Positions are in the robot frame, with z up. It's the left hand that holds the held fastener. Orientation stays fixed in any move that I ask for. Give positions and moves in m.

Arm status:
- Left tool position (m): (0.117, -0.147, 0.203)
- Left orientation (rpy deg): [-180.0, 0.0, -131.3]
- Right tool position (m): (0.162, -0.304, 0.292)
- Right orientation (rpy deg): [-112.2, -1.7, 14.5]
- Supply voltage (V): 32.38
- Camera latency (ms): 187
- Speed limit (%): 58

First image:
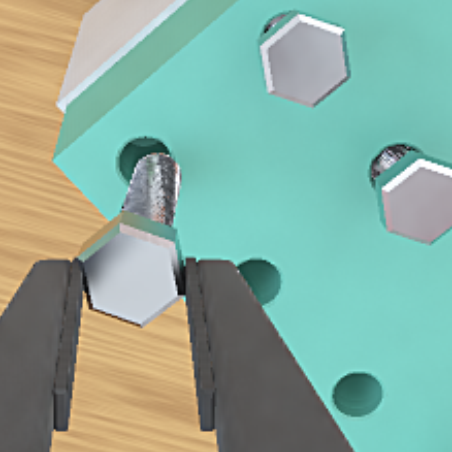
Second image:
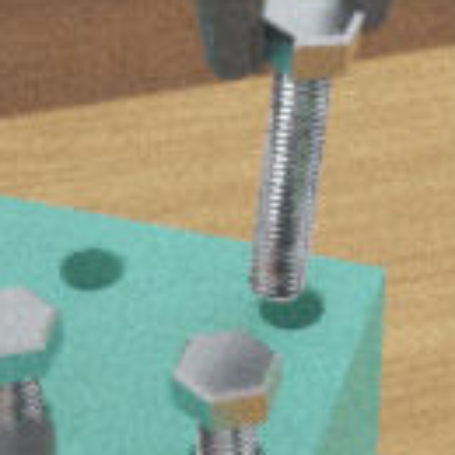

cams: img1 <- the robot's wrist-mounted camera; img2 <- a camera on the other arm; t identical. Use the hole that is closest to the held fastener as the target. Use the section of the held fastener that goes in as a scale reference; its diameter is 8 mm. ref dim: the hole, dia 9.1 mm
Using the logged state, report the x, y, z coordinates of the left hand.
(0.117, -0.147, 0.203)
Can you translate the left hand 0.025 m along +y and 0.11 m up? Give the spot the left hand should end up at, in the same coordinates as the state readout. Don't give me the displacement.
(0.117, -0.122, 0.313)
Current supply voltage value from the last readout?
32.38 V
